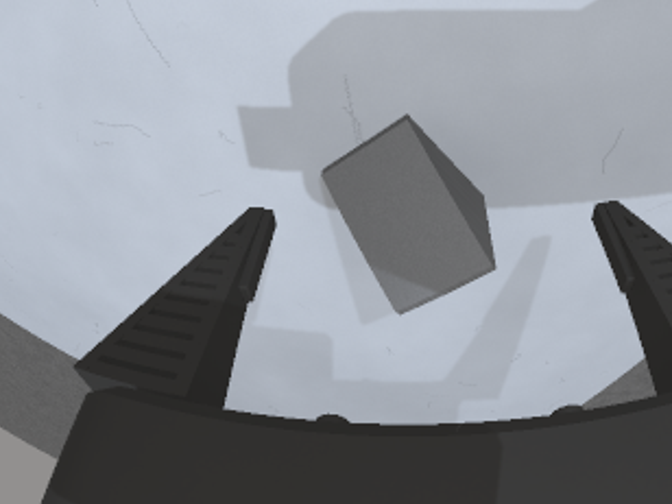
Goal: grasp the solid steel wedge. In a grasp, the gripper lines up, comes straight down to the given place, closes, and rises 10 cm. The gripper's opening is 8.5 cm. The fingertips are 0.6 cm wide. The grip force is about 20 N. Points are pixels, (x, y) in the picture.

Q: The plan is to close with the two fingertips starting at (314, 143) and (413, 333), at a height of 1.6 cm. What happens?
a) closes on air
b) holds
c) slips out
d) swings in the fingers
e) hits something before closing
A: c
